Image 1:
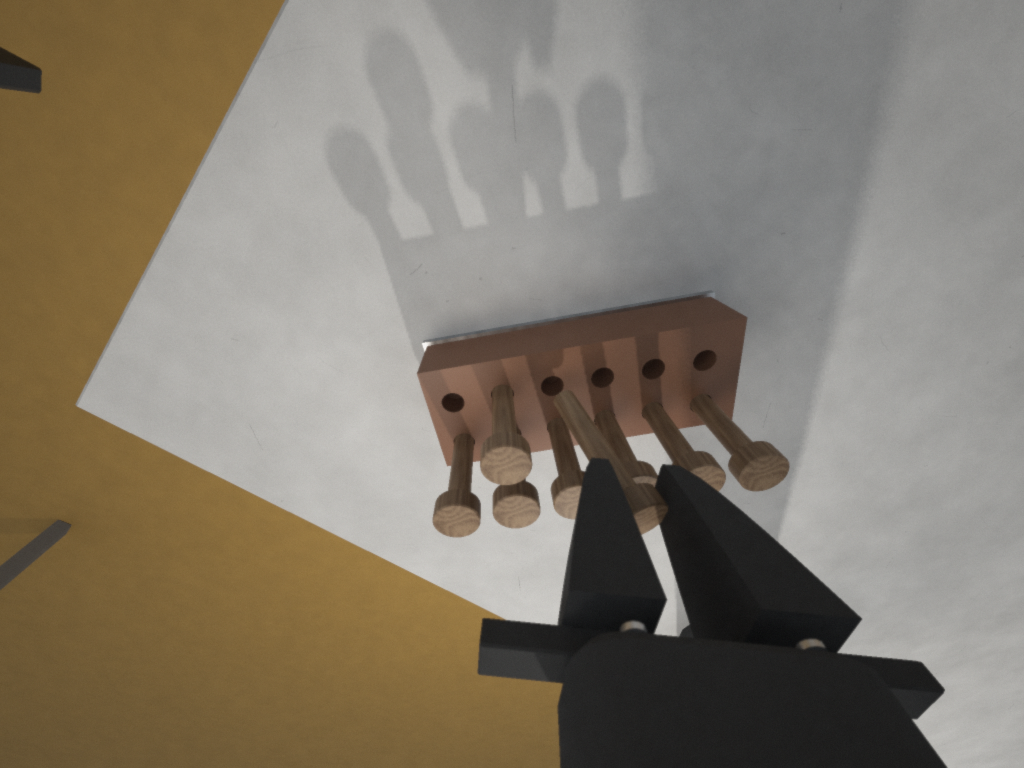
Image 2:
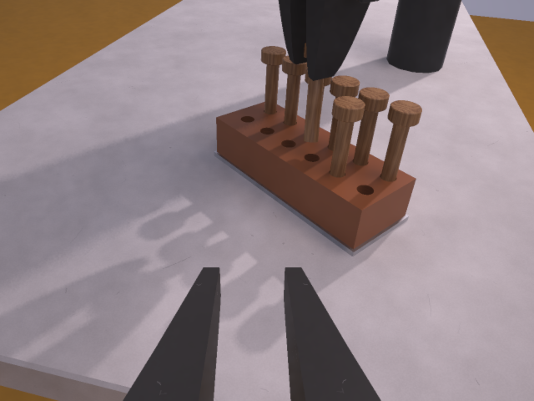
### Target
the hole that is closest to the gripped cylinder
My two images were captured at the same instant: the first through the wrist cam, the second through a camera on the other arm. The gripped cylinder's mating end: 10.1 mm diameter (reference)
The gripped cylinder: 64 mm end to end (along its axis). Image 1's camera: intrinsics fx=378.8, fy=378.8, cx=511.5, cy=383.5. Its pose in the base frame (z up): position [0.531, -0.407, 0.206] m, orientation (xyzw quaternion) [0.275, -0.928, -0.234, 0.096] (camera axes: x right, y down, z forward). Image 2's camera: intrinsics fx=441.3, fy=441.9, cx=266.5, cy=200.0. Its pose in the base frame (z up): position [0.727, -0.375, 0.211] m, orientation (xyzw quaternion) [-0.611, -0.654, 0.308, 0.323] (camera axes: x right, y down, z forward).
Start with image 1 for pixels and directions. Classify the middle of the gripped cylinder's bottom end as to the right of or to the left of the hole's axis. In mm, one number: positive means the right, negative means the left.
3
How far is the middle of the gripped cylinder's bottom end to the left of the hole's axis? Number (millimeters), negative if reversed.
-3
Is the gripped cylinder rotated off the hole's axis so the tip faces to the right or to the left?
left
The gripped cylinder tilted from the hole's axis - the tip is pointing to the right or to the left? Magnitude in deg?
11° left
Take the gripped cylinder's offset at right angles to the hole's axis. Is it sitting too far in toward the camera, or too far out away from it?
Too far out away from it
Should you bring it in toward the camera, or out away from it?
In toward the camera
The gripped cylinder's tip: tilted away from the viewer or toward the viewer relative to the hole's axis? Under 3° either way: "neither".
toward
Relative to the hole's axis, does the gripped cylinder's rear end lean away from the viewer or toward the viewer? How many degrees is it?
15° away
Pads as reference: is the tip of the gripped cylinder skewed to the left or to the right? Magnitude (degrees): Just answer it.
22° left
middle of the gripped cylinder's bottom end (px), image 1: (563, 398)
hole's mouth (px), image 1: (552, 386)
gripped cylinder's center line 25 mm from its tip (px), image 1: (589, 438)
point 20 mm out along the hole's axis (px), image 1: (558, 408)
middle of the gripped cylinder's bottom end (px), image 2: (310, 141)
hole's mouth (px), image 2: (311, 157)
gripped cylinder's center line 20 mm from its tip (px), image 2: (313, 111)
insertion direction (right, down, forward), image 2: [-0.05, 0.80, 0.60]
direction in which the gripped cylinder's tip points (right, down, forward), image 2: [-0.06, 0.95, 0.32]
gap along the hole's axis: 12 mm
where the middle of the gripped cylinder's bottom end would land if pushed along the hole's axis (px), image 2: (309, 155)
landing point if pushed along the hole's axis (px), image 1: (559, 386)
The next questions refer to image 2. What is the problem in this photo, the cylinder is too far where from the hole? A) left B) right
A
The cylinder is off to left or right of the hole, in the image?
Left
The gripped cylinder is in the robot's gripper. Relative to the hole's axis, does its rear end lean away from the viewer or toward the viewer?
away
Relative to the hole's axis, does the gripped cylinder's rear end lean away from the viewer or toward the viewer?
away
